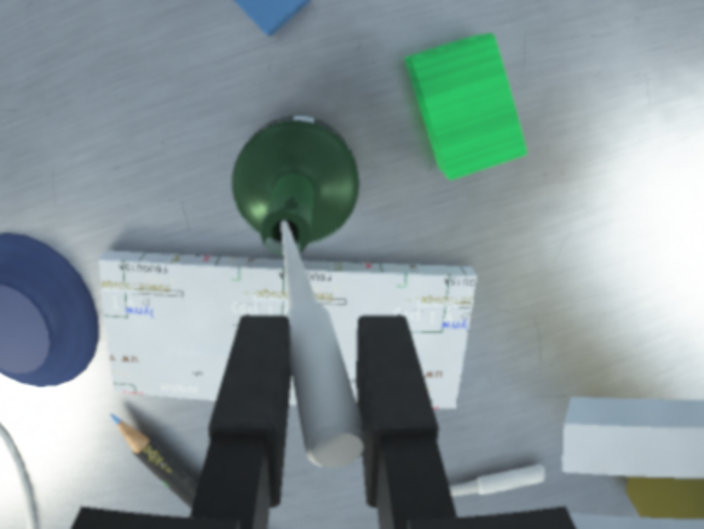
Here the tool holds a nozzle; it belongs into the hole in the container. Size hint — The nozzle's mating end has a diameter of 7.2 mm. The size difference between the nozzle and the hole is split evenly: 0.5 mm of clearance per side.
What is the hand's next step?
Tilt the nozzle's rear end 11° left and 6° toward the camera, pivoting on its tip. Move the nozzle 0.9 mm right and 3.9 mm away from the camera. Then guide it straight in.
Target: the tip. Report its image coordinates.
(284, 223)
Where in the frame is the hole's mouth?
(285, 233)
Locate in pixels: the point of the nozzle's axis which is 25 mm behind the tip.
(294, 266)
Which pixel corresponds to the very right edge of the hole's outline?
(299, 236)
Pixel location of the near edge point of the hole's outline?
(288, 220)
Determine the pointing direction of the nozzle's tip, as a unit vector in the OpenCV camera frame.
[-0.16, -0.42, 0.89]
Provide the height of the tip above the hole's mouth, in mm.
3.0
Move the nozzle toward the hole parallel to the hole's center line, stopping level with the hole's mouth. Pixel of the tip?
(284, 220)
